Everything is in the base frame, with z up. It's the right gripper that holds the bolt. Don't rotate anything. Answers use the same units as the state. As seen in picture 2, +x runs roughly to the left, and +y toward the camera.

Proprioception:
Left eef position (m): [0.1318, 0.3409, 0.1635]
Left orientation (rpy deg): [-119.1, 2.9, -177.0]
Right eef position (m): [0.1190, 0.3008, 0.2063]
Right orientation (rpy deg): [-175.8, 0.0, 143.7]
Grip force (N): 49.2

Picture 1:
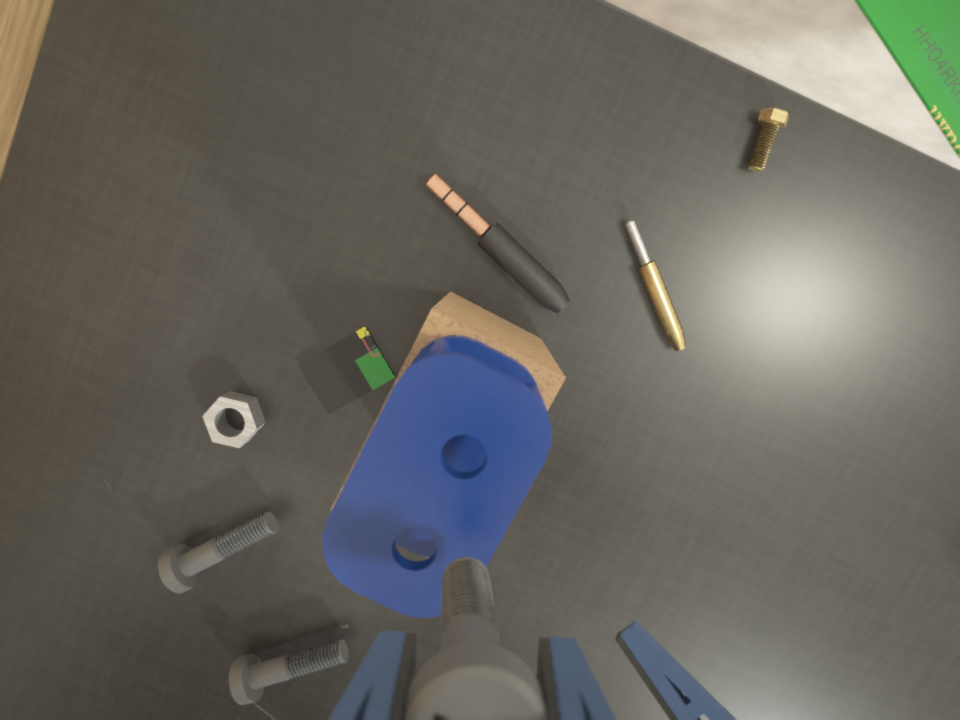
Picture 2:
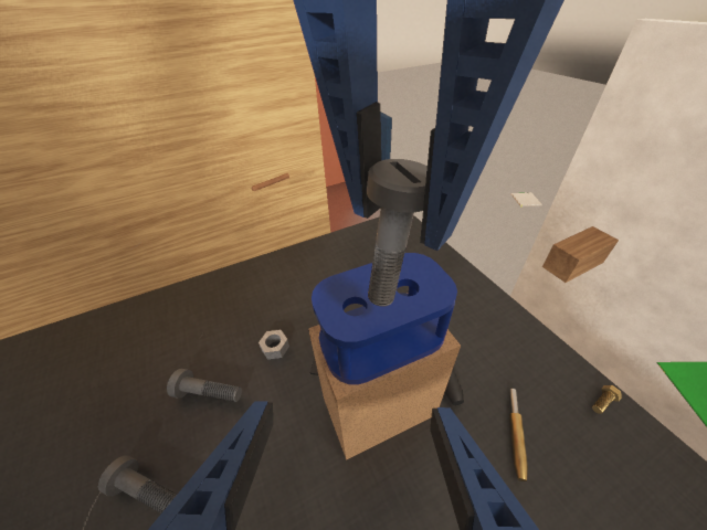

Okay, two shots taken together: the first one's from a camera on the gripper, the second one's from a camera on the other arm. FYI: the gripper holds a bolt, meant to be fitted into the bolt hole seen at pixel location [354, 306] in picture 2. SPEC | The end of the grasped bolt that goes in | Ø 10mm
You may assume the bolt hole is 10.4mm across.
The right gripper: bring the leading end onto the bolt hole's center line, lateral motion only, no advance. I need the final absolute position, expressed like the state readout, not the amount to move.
[0.1294, 0.2942, 0.2063]

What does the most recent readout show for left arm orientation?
[-119.1, 2.9, -177.0]
